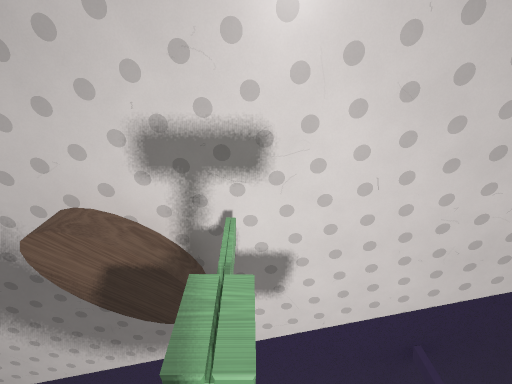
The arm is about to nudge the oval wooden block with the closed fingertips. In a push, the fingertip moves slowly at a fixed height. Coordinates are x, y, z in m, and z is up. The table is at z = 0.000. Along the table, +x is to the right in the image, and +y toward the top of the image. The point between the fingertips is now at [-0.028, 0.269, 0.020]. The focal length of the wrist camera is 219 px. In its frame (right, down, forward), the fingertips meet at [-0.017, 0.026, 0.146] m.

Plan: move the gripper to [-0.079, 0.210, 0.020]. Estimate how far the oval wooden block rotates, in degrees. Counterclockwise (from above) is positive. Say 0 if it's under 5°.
-22
